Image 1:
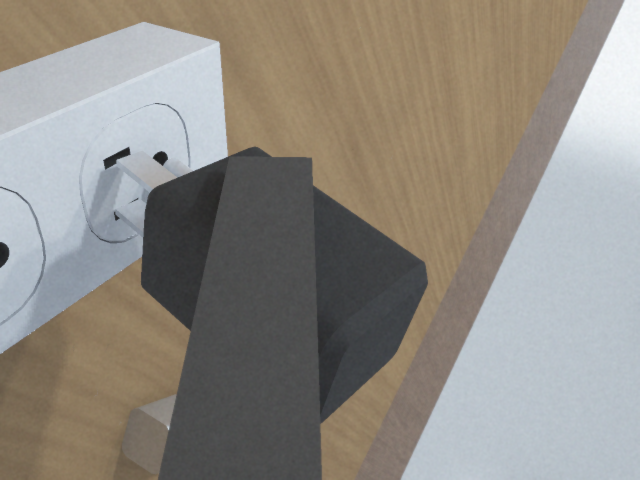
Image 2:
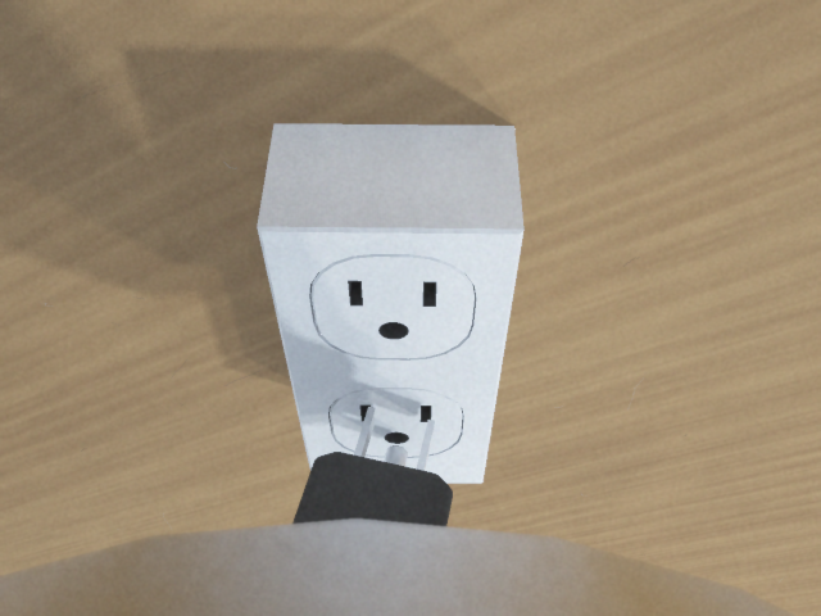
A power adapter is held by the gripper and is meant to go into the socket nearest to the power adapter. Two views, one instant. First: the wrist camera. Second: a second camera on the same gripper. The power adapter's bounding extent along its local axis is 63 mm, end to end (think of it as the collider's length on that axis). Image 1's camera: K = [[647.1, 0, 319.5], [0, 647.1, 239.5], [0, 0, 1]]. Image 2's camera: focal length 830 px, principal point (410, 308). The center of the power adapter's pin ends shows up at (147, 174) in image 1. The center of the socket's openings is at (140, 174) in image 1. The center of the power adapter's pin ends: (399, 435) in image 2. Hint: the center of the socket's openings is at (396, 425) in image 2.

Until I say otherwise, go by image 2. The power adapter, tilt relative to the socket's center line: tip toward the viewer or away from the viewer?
Away
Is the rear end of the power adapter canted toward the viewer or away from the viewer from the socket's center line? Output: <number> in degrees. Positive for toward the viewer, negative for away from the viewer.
7
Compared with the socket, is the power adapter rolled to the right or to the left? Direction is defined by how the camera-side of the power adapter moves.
Right
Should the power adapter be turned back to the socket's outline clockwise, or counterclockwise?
counterclockwise
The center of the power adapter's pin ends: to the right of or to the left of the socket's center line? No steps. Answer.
Right
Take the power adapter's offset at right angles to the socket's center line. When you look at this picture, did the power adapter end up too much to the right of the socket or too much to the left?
right
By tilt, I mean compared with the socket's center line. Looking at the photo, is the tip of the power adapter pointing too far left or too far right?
It's pointing too far right.
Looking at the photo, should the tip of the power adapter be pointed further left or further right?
It should be pointed further left.
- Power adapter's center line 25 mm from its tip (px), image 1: (227, 237)
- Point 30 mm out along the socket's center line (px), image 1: (249, 218)
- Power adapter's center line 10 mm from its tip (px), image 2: (389, 474)
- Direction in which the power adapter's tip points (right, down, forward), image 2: [0.21, -0.70, 0.68]
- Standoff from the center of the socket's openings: 2.4 mm
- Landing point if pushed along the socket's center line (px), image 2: (399, 425)
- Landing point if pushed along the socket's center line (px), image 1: (139, 171)
